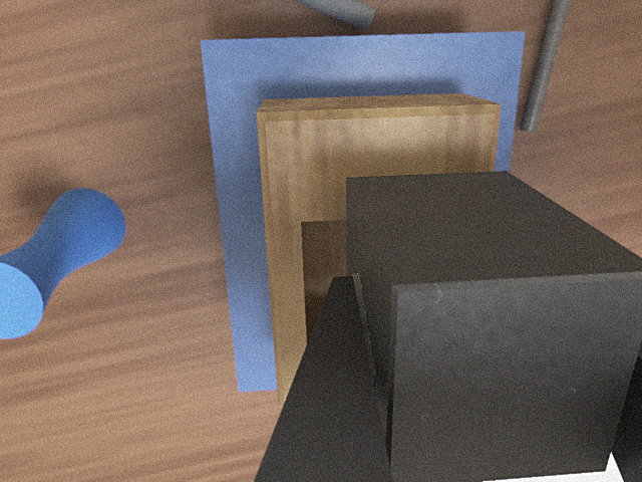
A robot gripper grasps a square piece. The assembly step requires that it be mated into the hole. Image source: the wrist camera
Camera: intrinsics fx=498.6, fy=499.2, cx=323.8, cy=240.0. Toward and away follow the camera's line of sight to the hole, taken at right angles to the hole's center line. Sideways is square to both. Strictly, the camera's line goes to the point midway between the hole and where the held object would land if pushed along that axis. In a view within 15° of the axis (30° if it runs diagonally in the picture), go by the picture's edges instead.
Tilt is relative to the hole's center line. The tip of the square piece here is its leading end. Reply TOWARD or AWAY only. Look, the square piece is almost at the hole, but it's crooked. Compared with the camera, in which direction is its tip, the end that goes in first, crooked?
TOWARD
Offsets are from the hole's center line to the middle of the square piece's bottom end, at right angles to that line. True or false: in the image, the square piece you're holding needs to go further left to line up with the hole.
True
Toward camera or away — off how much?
5.5 mm toward the camera.
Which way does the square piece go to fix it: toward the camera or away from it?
Away from the camera, 5.5 mm.
